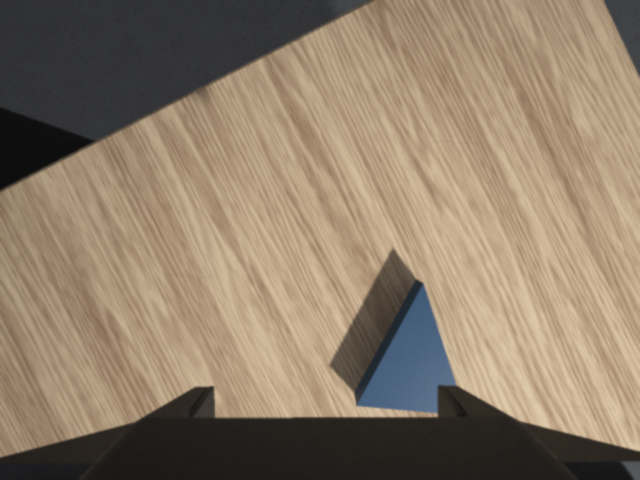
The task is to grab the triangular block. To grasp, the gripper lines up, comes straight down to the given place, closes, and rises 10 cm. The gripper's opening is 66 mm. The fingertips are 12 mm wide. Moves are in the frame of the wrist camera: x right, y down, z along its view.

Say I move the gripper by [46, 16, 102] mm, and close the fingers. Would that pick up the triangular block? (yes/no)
yes

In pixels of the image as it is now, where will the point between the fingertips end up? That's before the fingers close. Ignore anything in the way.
[410, 362]

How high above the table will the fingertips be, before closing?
14 mm

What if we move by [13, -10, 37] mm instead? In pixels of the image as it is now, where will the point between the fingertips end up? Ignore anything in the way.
[358, 340]

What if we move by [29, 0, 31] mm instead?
[404, 373]

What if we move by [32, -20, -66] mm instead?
[546, 437]

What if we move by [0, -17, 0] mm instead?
[325, 347]

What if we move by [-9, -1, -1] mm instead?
[296, 404]
